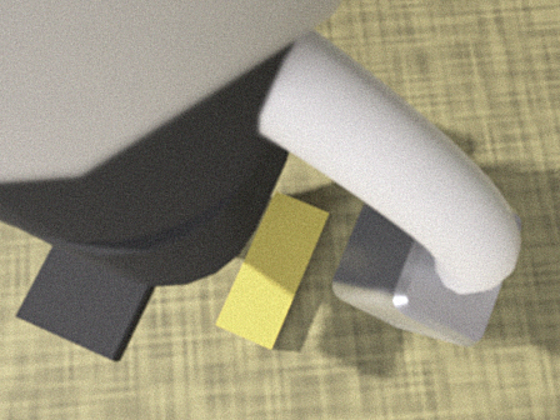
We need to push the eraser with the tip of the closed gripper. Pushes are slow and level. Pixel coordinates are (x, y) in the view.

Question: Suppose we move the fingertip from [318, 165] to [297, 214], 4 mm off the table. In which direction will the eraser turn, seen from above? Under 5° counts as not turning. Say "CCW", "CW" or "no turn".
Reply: no turn

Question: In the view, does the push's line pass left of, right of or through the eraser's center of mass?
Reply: Through it

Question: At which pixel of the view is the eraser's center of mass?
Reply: [273, 270]

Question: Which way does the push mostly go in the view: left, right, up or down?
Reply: down
